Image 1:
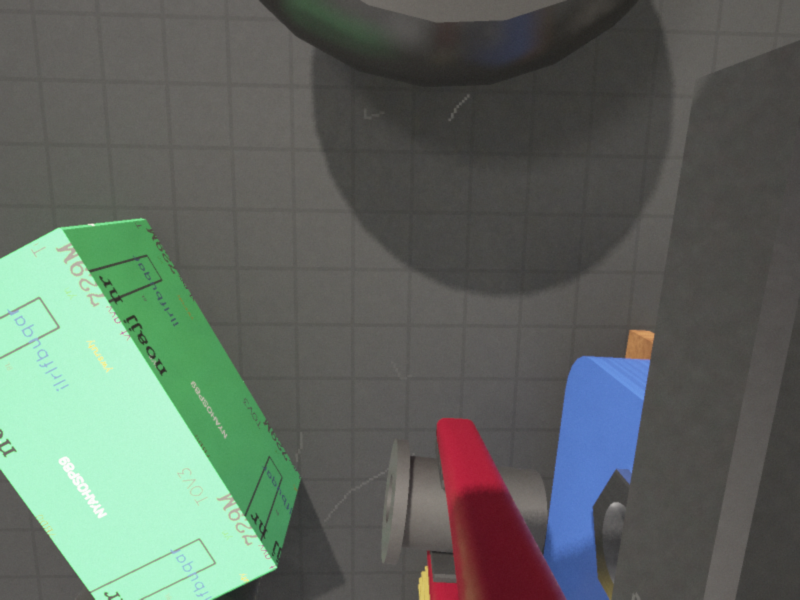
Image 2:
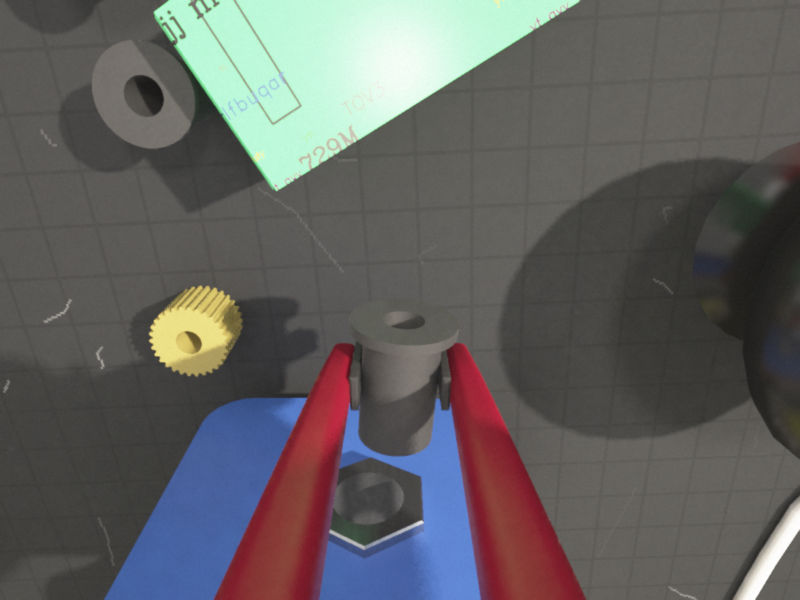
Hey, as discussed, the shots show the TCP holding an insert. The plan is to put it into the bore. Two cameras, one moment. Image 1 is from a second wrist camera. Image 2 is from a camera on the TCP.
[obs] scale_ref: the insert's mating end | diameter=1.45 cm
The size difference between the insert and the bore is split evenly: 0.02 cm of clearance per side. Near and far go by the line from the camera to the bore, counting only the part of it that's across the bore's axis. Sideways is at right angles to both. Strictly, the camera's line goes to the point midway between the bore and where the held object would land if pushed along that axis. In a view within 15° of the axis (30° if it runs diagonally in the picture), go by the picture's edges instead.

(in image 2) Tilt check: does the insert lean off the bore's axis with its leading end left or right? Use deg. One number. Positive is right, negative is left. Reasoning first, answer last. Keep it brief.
Leading end at [395, 432]
20 mm back along its center line: [402, 342]
If it were straight, that would be at [394, 342]
The difference has a component of 7.9 px right
At about 5.47 px/mm, that's 7.9 / 5.47 = 1.4 mm
Its rear end leans asin(1.4 / 20) = 4° that way, so its leading end points left
Answer: -4
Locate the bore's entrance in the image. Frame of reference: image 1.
[620, 548]
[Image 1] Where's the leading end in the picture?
[532, 514]
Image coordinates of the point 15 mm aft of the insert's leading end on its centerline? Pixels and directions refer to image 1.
[445, 504]
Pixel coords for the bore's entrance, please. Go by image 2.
[368, 497]
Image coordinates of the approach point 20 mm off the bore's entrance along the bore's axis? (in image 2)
[365, 416]
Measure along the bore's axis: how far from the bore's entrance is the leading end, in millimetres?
16.2 mm
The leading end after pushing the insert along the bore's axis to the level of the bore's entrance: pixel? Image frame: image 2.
[395, 496]
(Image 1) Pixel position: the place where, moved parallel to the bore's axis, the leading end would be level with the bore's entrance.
[625, 517]
